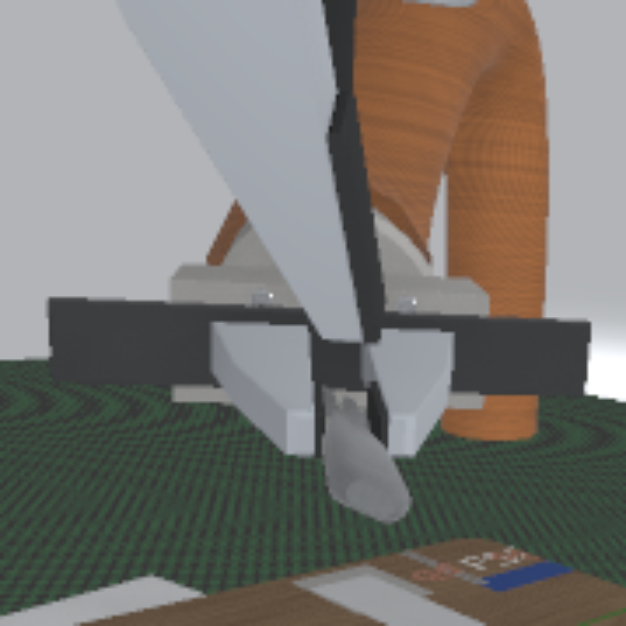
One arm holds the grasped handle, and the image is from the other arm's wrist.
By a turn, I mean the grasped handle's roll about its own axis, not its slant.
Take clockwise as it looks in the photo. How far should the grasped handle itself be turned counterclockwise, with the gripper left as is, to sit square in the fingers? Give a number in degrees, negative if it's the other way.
25
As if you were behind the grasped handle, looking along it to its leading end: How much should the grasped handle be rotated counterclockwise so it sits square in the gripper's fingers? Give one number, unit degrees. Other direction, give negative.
-25
